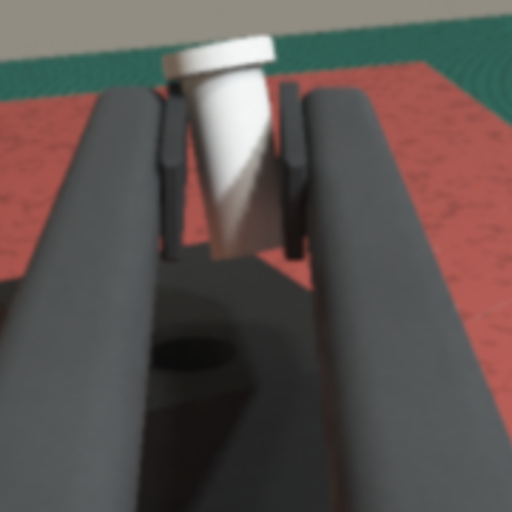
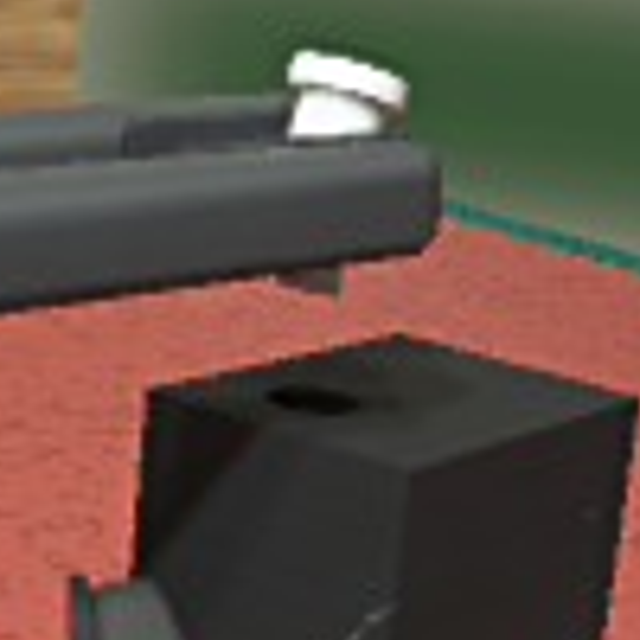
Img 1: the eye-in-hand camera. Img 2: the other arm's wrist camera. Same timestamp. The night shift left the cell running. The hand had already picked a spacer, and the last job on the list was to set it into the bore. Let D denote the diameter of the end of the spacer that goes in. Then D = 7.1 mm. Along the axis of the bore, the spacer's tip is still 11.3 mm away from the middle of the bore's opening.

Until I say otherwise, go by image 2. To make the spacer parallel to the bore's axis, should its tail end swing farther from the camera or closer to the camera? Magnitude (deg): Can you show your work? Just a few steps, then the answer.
If it were straight, the spacer would be seen about 78° from end-on
It's seen about 93° from end-on
Its tail end leans 93 - 78 = 15° farther from the camera, so its bottom points closer to the camera
Answer: Closer, 15°

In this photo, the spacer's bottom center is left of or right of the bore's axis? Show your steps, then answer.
Bottom at [295, 287], bore at [314, 400]
Gap along the axis ≈ 11.3 mm
Pushed straight in, it lands at [281, 424]
Its miss has a component of 30.2 px left
Scale that way ≈ 12.12 px/mm
Offset = 30.2 / 12.12 = 2.5 mm
Answer: Left

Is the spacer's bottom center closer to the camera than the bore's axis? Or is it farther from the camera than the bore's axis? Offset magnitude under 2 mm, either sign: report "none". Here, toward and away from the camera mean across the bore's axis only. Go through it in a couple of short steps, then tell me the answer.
Image 2: bottom at [295, 287], bore at [314, 400]
Image 1: bottom at [253, 251], bore at [191, 354]
Let g be the gap along the axis, d the offset away from image 2's camera, and s the offset to the right in image 2
s ≈ -2.5 mm
In image 2 it looks 8.8 mm out along the axis: 0.97 g + 0.26 d = 8.8
In image 1 it looks 5.7 mm across the axis (right is positive): -0.85 d + 0.53 s = 5.7
Solving: g = 11.3 mm, d = -8.3 mm
Answer: Closer

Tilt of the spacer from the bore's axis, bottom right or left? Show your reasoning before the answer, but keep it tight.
Bottom at [295, 287]
10 mm back along its center line: [328, 165]
If it were straight, that would be at [307, 162]
The difference has a component of 21.1 px right
At about 12.66 px/mm, that's 21.1 / 12.66 = 1.7 mm
Its tail end leans asin(1.7 / 10) = 10° that way, so its bottom points left
Answer: Left
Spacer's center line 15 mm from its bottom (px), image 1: [221, 78]
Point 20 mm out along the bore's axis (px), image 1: [180, 136]
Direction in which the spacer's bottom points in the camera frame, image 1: [0.18, 0.97, -0.15]
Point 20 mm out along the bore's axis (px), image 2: [337, 166]
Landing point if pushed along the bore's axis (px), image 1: [259, 378]

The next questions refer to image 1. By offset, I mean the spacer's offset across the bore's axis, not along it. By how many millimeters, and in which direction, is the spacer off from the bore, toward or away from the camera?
6.4 mm toward the camera

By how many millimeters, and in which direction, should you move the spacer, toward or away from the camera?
6.4 mm away from the camera

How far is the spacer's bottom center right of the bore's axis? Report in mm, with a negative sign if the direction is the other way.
5.8

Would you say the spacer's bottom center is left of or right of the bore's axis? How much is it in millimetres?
Right, 5.8 mm
